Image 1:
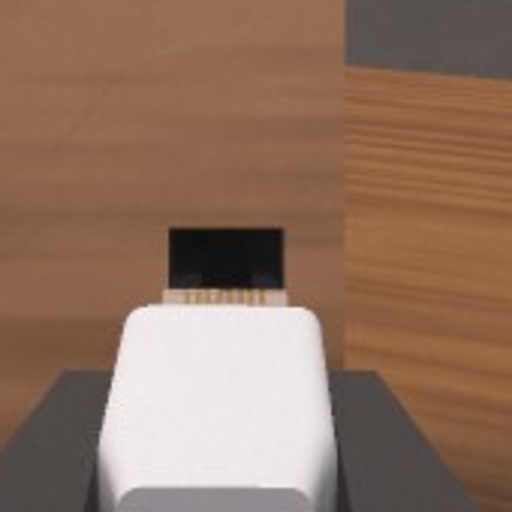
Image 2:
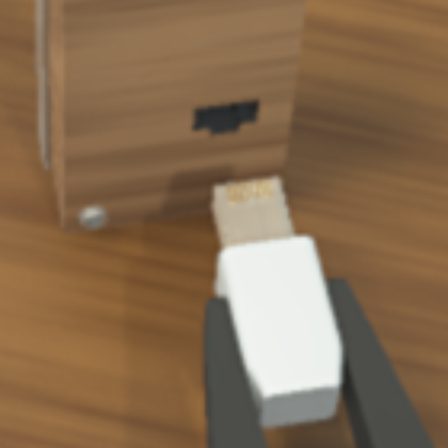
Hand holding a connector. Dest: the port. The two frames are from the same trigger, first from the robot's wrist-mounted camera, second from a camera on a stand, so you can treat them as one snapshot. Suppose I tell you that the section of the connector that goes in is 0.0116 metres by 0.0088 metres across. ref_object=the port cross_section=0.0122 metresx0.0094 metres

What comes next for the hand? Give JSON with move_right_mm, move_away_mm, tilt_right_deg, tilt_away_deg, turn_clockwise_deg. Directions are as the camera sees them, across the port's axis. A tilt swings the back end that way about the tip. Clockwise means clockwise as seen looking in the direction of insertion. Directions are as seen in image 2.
{"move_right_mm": 0.0, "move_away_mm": -0.2, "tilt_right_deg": 0, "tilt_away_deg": 0, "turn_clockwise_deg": 0}
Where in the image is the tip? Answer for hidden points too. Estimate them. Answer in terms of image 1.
(225, 323)
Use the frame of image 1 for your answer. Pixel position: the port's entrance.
(226, 261)
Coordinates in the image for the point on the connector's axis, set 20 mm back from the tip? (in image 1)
(221, 417)
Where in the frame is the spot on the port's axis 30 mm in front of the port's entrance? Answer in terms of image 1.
(224, 380)
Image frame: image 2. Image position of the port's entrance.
(225, 115)
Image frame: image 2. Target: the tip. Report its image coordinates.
(245, 191)
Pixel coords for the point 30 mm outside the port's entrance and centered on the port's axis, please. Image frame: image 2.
(261, 253)
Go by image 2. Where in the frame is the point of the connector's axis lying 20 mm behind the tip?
(269, 287)
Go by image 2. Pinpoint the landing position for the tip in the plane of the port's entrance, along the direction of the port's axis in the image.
(225, 115)
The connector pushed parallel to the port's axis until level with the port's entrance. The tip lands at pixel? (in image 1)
(226, 263)
